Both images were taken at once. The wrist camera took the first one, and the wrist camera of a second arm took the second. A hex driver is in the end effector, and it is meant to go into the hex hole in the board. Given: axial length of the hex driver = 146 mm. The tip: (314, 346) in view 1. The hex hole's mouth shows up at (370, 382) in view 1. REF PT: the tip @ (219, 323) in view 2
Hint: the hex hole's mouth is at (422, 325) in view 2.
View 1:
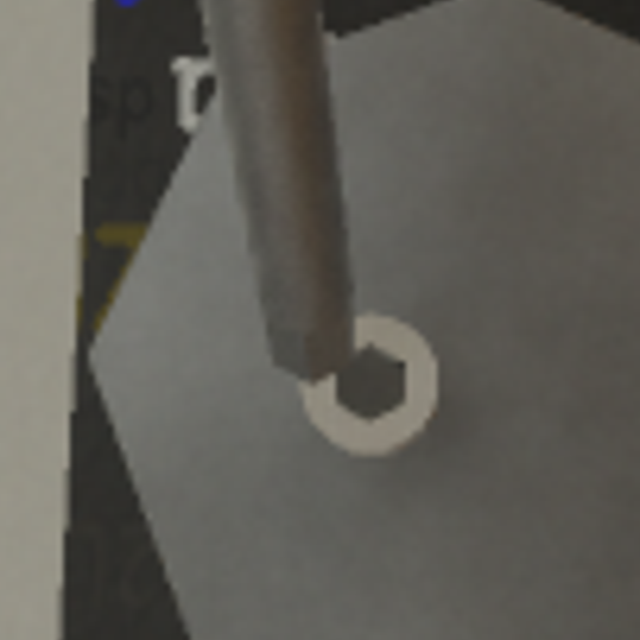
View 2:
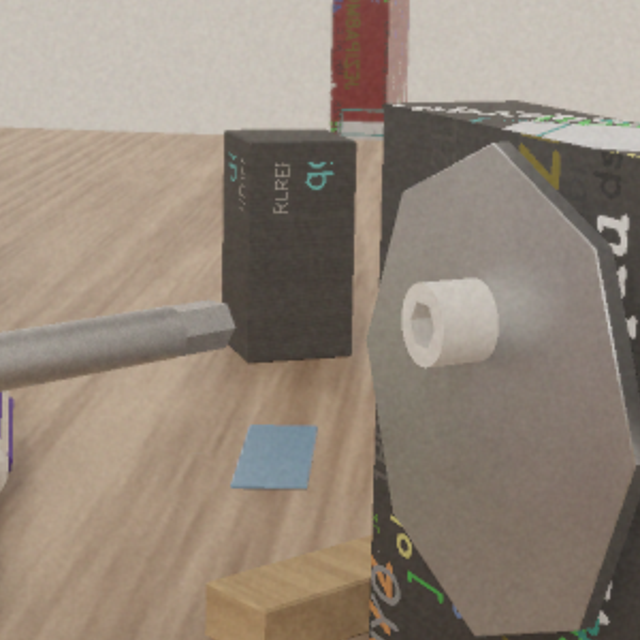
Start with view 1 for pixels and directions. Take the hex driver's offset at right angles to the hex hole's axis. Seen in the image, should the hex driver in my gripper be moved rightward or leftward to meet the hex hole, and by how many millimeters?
Rightward, 3 mm
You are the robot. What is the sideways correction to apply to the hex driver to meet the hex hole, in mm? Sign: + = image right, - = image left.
+3 mm
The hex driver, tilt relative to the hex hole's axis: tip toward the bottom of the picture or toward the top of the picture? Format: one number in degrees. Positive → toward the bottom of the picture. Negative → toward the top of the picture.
21
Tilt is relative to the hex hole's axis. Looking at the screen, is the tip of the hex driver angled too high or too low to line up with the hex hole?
Too low
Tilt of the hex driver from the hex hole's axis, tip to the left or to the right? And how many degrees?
1° right
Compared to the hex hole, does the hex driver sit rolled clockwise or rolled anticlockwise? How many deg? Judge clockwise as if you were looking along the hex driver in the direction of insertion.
0°
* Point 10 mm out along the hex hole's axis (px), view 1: (366, 373)
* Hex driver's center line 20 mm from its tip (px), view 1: (296, 229)
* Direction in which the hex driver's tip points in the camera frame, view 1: [-0.05, 0.50, 0.87]
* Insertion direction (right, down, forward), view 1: [-0.08, 0.16, 0.98]
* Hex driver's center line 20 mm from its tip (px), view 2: (114, 342)
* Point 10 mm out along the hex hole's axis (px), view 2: (366, 330)
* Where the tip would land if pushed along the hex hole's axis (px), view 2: (423, 304)
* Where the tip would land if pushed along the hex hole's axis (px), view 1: (335, 381)
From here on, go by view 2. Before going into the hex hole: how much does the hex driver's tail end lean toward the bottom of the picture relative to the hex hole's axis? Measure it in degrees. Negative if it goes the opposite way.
4
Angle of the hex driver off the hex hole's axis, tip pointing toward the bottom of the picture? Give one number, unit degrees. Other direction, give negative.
-4
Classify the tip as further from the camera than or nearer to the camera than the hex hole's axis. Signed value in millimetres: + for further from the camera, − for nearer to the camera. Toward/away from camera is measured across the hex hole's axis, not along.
-1
